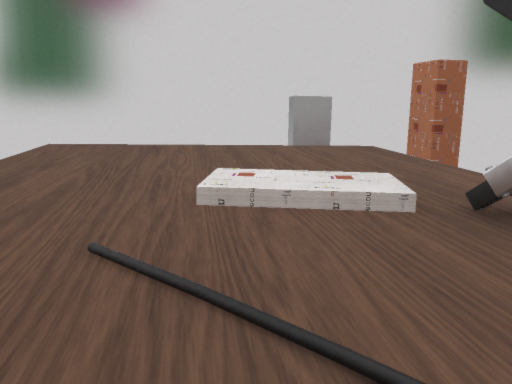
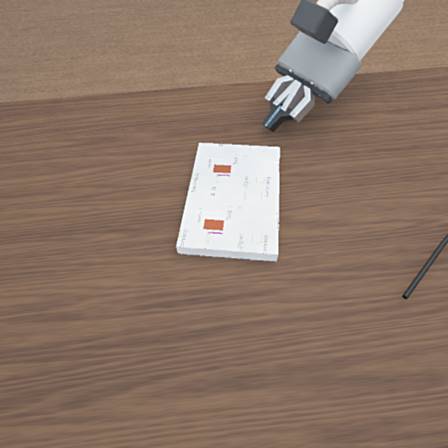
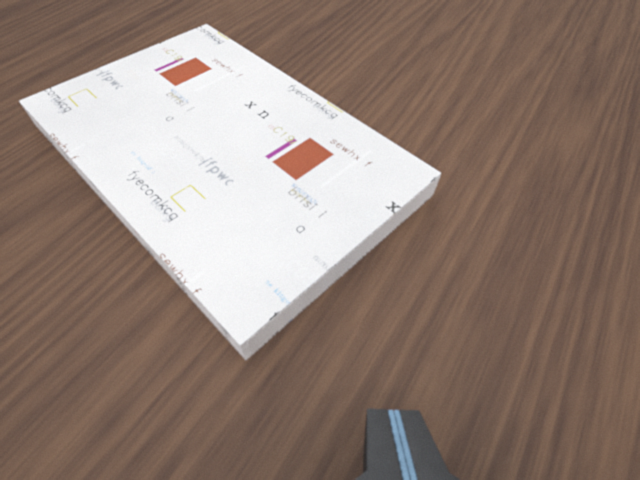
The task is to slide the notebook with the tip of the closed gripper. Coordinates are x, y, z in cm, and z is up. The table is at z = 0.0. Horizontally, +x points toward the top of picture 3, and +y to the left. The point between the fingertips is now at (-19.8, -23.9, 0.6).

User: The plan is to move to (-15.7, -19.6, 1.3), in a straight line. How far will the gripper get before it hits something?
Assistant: About 3.7 cm
